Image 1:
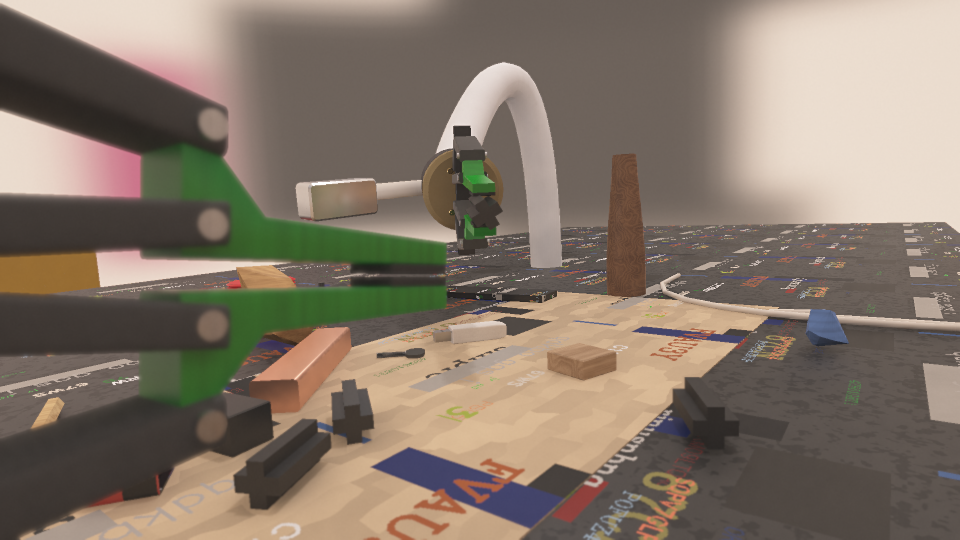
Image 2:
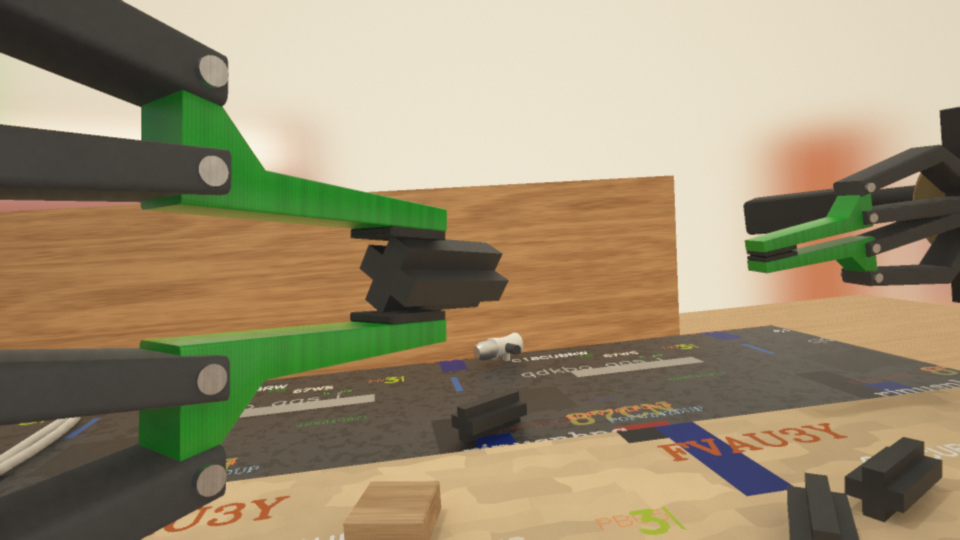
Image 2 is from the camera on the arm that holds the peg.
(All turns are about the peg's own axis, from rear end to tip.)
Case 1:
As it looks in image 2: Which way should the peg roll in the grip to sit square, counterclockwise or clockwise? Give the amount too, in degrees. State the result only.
30 degrees counterclockwise
